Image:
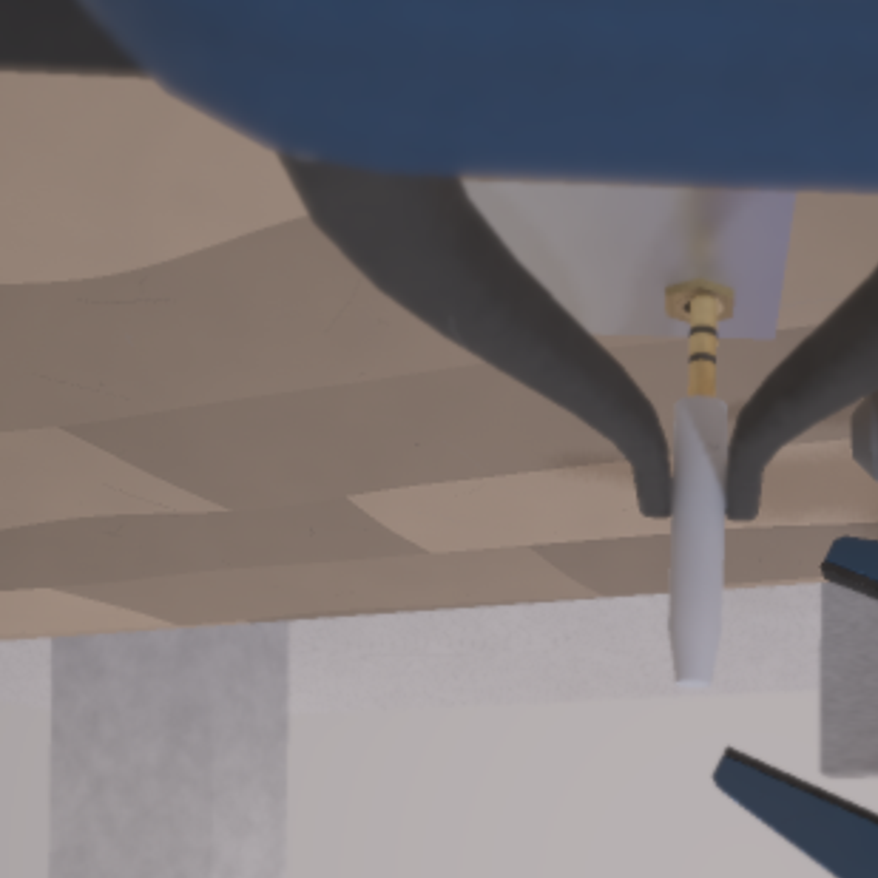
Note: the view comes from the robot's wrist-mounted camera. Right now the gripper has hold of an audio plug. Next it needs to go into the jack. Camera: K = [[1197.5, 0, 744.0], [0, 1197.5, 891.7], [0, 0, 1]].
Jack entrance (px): (699, 307)
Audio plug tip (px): (704, 299)
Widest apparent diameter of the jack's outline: 32 px
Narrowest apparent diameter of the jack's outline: 16 px
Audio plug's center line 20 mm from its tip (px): (700, 453)
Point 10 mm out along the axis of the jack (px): (698, 383)
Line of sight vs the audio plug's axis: 62°
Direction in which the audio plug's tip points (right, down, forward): [0.03, -1.00, 0.02]

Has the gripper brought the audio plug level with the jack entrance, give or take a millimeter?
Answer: Yes
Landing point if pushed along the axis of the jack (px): (704, 294)

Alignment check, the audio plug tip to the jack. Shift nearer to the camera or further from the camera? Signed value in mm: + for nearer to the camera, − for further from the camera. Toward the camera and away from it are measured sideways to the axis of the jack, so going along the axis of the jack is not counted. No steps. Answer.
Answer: -3.3

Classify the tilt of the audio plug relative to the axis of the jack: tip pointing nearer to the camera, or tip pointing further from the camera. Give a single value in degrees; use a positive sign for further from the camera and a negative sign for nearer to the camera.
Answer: 1
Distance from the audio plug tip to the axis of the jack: 3.4 mm
